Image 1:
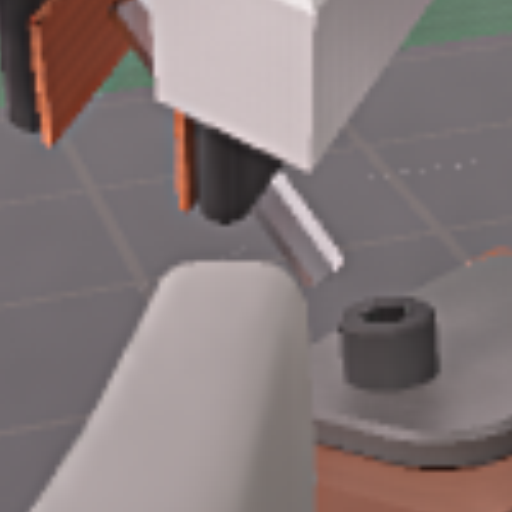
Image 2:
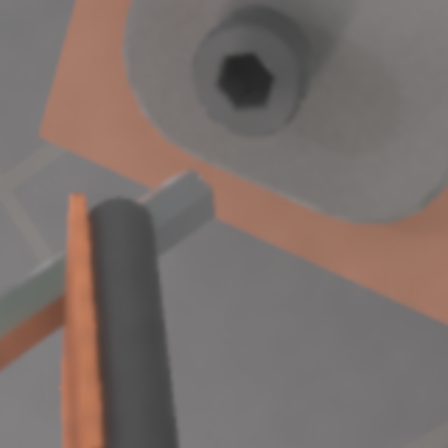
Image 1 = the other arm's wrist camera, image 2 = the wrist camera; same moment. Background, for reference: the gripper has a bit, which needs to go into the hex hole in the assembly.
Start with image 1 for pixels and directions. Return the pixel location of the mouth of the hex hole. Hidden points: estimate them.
(386, 312)
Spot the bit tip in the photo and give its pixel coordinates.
(326, 274)
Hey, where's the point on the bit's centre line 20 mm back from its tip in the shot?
(209, 113)
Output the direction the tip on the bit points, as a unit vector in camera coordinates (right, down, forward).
[0.52, 0.77, 0.37]
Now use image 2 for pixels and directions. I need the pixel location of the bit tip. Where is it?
(198, 193)
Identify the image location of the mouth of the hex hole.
(245, 81)
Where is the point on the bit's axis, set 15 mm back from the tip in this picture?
(74, 279)
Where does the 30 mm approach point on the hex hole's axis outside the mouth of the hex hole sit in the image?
(152, 206)
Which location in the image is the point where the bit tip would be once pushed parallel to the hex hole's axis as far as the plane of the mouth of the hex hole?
(217, 165)
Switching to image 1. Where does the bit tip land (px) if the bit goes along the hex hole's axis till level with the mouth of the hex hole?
(332, 339)
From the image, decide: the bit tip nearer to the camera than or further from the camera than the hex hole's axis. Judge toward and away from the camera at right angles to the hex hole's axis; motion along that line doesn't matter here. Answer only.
nearer
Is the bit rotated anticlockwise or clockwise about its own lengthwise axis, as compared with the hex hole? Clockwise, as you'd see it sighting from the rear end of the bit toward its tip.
anticlockwise
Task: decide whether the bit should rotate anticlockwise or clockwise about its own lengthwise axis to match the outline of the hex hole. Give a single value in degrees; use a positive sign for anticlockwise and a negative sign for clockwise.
-17.7
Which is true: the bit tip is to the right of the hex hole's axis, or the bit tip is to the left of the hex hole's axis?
left
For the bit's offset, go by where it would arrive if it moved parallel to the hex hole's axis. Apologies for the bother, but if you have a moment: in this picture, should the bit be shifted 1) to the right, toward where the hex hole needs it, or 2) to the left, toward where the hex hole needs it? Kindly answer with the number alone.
1
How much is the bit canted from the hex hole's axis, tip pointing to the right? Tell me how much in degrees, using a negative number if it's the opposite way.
28.6
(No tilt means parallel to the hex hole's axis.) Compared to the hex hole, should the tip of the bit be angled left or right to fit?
Left.
